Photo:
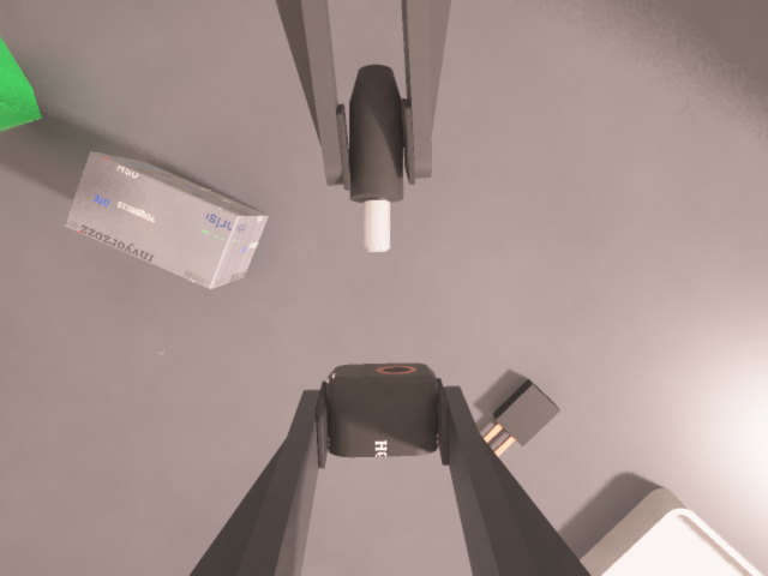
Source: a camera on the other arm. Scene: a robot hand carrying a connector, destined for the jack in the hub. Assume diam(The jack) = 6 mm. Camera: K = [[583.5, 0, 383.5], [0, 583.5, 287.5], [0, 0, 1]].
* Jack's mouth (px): [396, 369]
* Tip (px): [377, 251]
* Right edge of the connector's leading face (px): [386, 250]
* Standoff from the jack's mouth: 25 mm
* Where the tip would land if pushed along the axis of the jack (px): [380, 371]
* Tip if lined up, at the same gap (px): [393, 250]

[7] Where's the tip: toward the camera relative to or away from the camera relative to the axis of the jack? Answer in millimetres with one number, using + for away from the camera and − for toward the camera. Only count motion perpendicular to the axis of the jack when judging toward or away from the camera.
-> -1

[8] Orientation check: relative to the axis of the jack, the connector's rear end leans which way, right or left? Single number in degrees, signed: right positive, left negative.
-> +1

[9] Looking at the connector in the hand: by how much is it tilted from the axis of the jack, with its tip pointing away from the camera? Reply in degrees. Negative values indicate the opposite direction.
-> -5

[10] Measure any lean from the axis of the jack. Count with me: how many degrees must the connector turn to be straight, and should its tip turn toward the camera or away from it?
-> 5 degrees, away from the camera.
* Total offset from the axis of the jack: 4 mm
